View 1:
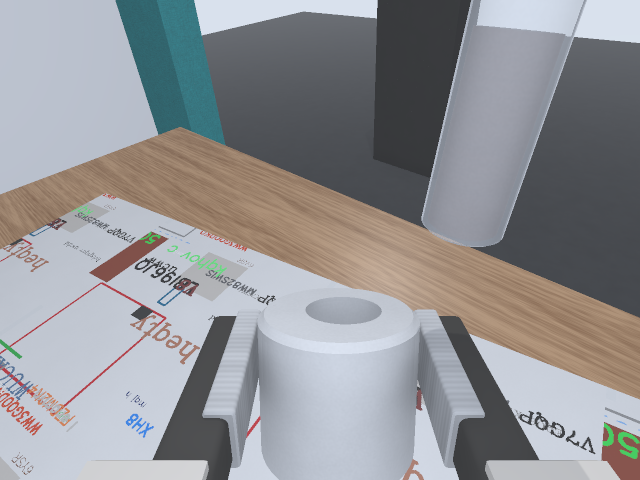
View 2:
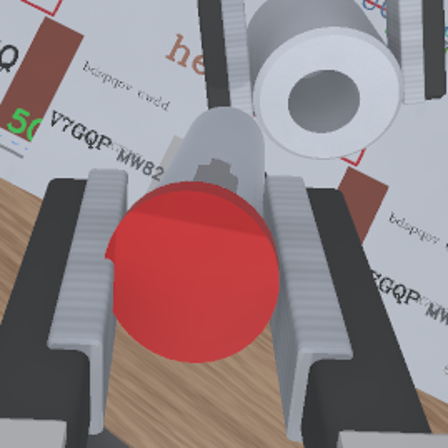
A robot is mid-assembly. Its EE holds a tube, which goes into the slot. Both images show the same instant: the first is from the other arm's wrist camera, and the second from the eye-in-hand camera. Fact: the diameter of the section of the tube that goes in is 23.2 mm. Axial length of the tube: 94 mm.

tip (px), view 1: (460, 228)
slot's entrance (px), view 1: (343, 309)
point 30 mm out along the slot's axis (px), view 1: (344, 214)
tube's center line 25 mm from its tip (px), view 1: (484, 145)
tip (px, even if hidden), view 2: (225, 144)
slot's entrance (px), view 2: (323, 102)
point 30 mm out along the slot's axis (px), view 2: (343, 151)
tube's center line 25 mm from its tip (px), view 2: (219, 166)
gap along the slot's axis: 26.3 mm
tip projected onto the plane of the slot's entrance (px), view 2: (221, 102)
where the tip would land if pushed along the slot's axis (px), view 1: (454, 313)
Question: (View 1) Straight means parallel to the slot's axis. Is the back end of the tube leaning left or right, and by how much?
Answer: Right, 8°
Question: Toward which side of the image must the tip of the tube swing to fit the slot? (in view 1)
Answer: Right
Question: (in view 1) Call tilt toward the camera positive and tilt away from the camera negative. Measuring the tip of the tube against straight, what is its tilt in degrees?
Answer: -18°
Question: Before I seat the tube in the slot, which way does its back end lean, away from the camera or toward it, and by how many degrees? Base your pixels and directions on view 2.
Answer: Toward the camera, by 20 degrees.
